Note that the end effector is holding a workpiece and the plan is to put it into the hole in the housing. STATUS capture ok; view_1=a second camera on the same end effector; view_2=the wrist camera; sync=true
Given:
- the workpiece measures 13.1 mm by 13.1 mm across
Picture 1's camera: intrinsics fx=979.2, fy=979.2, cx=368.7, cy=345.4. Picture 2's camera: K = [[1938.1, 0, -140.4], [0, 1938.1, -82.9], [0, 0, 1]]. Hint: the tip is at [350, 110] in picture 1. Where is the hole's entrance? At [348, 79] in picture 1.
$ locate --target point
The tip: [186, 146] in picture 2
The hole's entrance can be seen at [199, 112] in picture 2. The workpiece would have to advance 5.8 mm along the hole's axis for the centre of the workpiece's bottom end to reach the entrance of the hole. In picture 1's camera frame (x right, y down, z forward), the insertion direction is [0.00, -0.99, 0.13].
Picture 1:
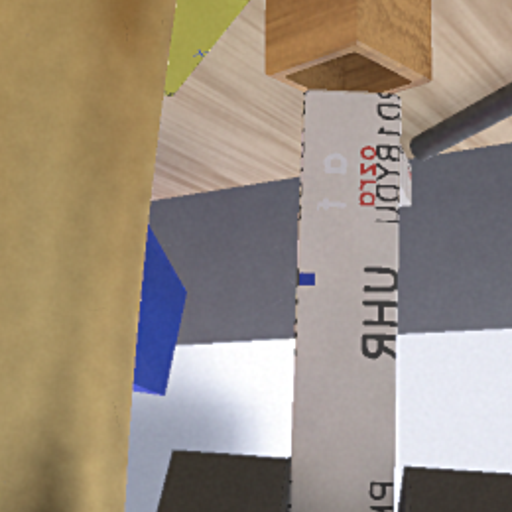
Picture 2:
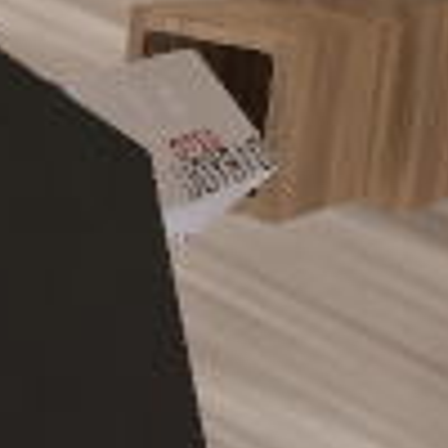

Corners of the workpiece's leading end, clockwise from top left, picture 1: [307, 89], [396, 93], [389, 130], [307, 126]
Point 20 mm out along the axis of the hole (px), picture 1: [348, 215]
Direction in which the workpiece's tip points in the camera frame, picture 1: [0.02, -0.98, 0.20]
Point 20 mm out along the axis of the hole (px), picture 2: [84, 134]
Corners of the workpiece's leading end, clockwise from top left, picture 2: [102, 131], [193, 53], [275, 161], [180, 238]
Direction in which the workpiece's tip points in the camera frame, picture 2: [0.57, -0.05, 0.82]
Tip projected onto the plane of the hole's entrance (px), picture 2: [217, 139]
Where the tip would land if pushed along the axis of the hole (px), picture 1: [350, 71]

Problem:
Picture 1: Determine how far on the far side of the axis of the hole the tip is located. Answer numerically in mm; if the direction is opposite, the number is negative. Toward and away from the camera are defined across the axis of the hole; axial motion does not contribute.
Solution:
-3

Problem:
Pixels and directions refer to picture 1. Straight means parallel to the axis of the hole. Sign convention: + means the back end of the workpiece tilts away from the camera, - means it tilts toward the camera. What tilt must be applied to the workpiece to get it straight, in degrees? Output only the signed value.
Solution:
+4

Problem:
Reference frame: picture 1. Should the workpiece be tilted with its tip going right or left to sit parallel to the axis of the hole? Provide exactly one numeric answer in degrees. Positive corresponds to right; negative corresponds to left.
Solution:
-1

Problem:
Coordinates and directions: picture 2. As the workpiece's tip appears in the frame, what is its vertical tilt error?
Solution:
Tip tilted up

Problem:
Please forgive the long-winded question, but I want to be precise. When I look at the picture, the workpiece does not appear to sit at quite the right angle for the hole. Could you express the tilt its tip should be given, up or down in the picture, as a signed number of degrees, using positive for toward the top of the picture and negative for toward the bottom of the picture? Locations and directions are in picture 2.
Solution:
-3°
